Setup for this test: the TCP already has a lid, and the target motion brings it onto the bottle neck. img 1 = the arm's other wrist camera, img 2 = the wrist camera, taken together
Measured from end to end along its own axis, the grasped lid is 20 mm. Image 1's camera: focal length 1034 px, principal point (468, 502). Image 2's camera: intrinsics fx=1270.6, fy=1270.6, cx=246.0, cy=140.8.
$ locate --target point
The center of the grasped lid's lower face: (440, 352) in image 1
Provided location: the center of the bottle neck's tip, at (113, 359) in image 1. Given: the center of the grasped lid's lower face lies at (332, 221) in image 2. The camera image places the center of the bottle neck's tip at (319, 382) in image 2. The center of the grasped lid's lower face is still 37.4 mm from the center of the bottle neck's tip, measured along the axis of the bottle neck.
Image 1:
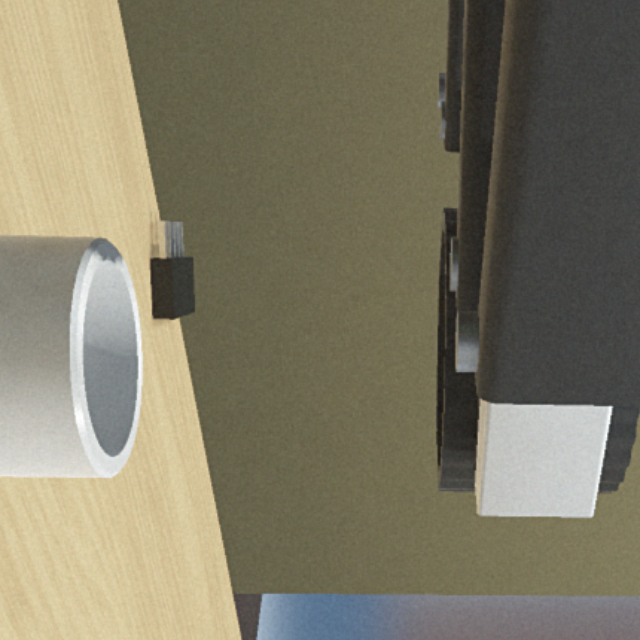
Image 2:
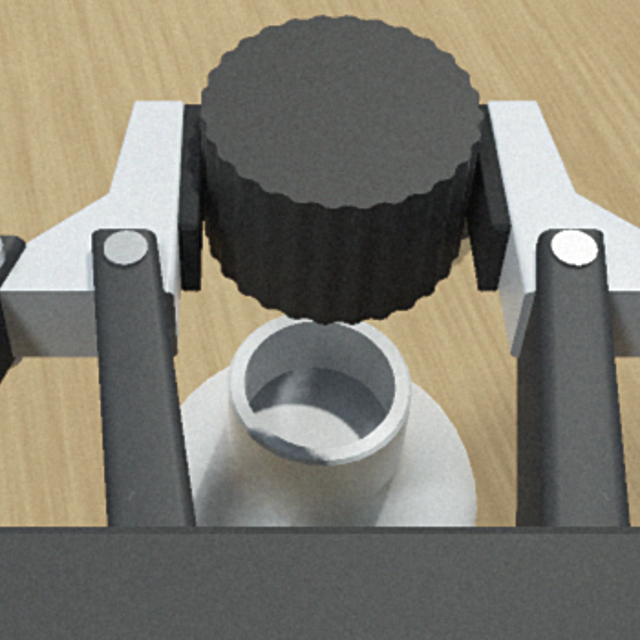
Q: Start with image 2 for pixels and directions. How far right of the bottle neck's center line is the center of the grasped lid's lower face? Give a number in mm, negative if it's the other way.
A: 0.2

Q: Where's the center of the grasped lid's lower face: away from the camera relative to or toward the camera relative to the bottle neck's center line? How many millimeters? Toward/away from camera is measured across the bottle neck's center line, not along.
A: toward, 1.8 mm

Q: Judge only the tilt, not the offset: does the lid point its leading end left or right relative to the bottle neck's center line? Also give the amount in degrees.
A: 0 degrees
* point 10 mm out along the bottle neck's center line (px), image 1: (201, 361)
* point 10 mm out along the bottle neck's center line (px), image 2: (322, 341)
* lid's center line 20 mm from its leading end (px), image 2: (340, 105)
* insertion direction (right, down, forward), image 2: [0.00, 0.71, 0.70]
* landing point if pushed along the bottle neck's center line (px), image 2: (320, 392)
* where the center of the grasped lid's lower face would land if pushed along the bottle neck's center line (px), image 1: (110, 345)
